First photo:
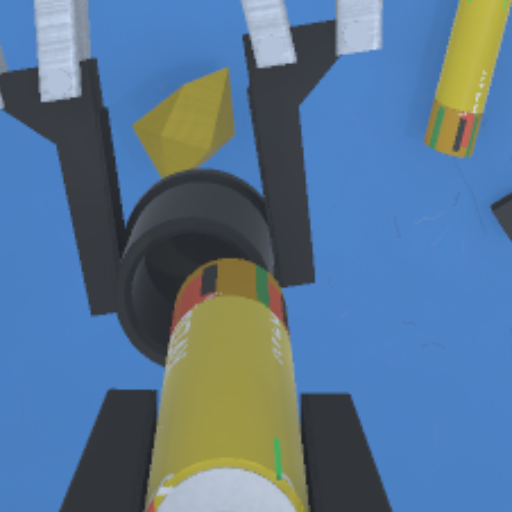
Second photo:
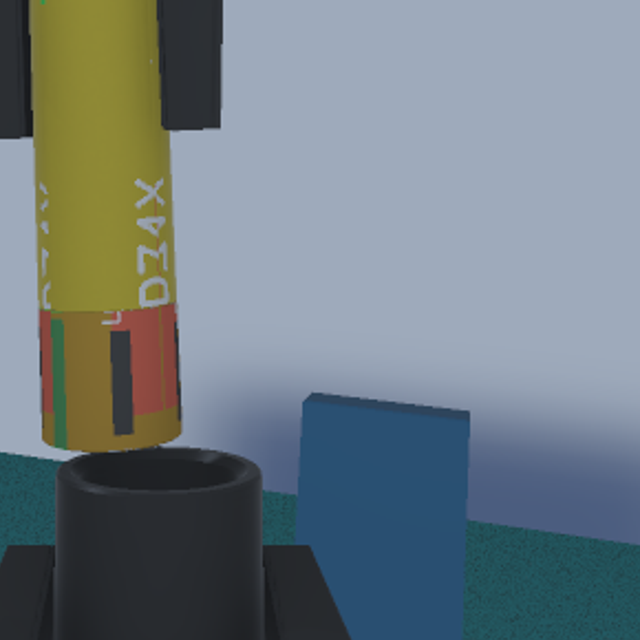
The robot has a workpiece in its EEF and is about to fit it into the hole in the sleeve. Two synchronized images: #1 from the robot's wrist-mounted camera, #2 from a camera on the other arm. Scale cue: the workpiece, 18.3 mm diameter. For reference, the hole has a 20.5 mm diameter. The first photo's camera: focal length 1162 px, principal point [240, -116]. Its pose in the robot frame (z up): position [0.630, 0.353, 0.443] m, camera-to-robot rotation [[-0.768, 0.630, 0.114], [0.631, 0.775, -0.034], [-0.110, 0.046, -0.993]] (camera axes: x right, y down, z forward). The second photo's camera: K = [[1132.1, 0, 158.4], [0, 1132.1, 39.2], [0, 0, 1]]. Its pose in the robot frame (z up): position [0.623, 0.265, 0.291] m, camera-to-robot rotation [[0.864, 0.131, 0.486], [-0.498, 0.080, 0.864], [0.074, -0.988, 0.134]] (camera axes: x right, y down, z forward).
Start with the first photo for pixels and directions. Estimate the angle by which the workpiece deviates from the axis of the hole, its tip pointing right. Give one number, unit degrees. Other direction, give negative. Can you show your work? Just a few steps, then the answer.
Tip at [230, 313]
50 mm back along its center line: [227, 472]
If it were straight, that would be at [211, 484]
The difference has a component of 13.8 px right
At about 8.42 px/mm, that's 13.8 / 8.42 = 1.6 mm
Its rear end leans asin(1.6 / 50) = 2° that way, so its tip points left
Answer: -2

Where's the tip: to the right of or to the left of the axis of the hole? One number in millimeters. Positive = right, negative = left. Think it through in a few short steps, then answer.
Tip at [230, 313], hole at [192, 296]
Gap along the axis ≈ 3.3 mm
Pushed straight in, it lands at [231, 305]
Its miss has a component of 39.5 px right
Scale that way ≈ 6.07 px/mm
Offset = 39.5 / 6.07 = 6.5 mm
Answer: 6.5

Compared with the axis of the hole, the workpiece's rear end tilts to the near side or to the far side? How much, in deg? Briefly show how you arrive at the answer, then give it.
Tip at [230, 313]
50 mm back along its center line: [227, 472]
If it were straight, that would be at [211, 484]
The difference has a component of 14.4 px to the near side
At about 8.22 px/mm, that's 14.4 / 8.22 = 1.8 mm
Its rear end leans asin(1.8 / 50) = 2° that way, so its tip points to the far side
Answer: near side, 2°
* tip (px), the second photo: [112, 436]
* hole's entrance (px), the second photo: [158, 467]
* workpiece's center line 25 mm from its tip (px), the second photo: [105, 242]
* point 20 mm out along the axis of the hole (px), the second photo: [158, 307]
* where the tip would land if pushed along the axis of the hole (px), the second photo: [112, 463]
